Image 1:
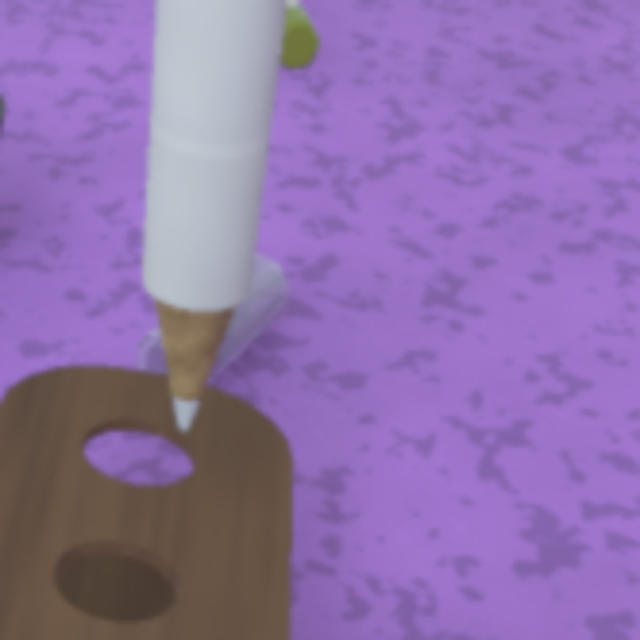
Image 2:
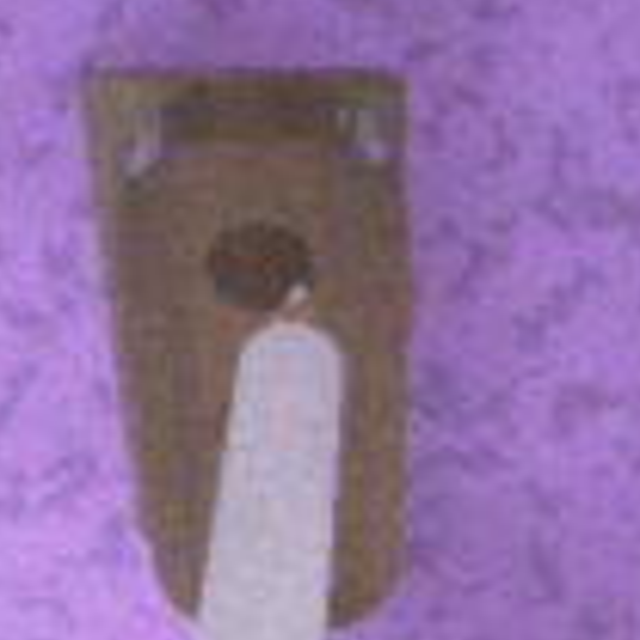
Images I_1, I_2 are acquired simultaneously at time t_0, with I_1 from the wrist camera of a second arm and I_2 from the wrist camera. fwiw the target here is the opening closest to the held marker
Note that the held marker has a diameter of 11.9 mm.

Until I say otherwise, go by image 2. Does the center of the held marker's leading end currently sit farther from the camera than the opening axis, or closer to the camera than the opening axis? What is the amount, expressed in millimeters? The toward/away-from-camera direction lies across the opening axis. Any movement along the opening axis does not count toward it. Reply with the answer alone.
Farther, 1 mm
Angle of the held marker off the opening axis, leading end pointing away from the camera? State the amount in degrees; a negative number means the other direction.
-3
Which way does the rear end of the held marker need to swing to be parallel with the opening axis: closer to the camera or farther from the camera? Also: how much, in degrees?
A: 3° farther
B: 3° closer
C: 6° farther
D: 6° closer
B
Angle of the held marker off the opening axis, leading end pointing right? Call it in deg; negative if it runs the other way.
5
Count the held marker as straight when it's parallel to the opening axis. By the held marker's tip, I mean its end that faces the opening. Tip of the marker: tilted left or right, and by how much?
Right by 5°
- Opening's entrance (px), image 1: (139, 450)
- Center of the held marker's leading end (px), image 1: (184, 426)
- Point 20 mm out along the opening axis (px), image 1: (164, 298)
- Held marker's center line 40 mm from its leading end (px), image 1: (215, 69)
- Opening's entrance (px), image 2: (260, 267)
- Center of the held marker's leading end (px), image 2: (299, 291)
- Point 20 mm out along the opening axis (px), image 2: (262, 336)
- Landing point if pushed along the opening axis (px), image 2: (298, 274)
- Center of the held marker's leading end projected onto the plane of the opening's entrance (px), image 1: (177, 463)
